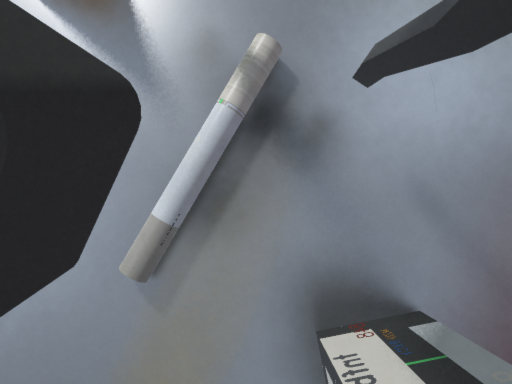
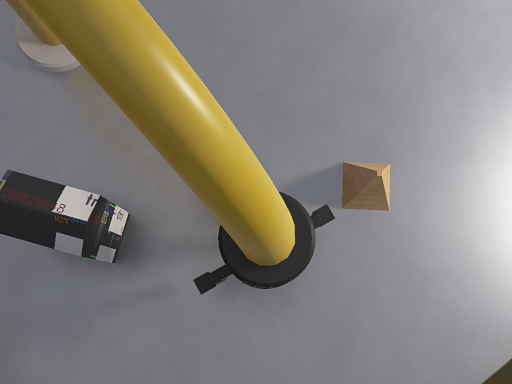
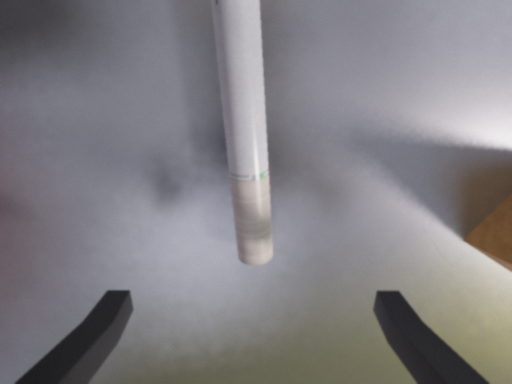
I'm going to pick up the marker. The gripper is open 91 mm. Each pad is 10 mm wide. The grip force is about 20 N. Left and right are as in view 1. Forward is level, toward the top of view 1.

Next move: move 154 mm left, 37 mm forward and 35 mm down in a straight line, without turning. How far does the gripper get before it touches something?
About 73 mm
